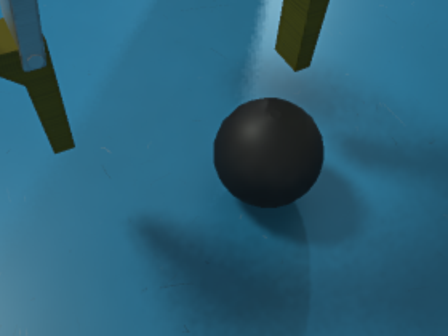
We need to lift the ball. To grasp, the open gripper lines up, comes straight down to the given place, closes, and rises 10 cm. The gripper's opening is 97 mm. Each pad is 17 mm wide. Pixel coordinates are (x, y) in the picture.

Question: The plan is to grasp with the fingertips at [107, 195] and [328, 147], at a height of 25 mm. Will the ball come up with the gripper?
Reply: Yes.
